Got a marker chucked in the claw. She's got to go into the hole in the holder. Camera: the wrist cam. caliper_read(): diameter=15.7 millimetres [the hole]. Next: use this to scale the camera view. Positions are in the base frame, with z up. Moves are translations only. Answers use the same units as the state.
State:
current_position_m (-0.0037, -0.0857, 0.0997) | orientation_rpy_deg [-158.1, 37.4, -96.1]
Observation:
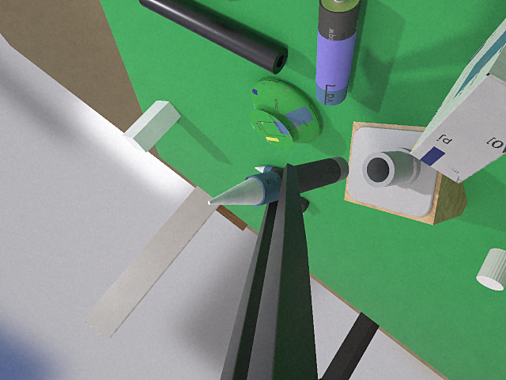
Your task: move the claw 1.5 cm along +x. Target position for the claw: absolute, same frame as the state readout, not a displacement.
(0.0113, -0.0857, 0.0997)
